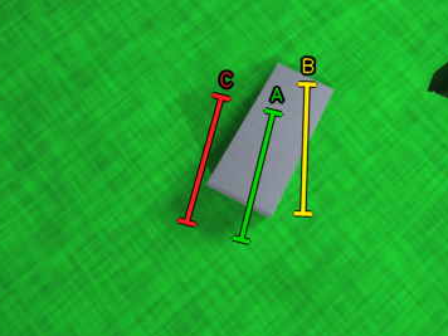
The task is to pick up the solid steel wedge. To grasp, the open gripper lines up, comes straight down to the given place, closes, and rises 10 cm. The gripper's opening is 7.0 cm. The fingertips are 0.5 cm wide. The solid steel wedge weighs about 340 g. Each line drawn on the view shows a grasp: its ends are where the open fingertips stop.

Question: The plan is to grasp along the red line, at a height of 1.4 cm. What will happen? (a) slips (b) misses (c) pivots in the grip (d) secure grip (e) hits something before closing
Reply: b
